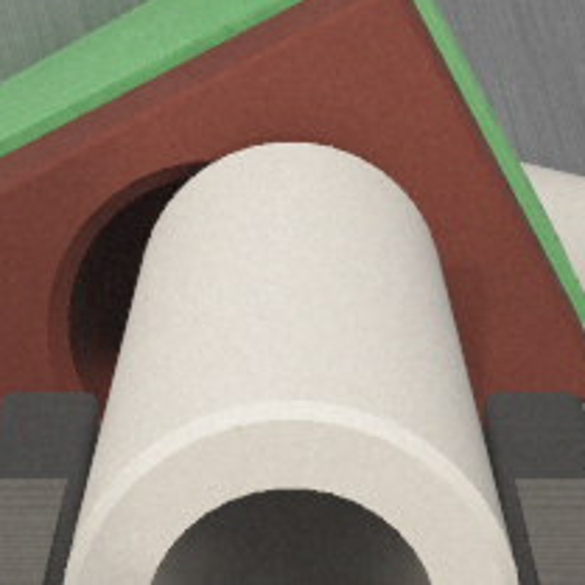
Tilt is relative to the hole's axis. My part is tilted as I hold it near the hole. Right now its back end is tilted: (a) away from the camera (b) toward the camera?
a

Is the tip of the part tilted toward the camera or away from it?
toward

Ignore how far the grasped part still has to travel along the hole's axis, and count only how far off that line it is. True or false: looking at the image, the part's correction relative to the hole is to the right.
False

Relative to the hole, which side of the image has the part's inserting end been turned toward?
Left

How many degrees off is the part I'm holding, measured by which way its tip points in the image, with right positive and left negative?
-2.4°

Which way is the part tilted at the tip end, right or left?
Left

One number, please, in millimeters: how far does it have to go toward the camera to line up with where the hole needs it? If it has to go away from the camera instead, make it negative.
-7 mm
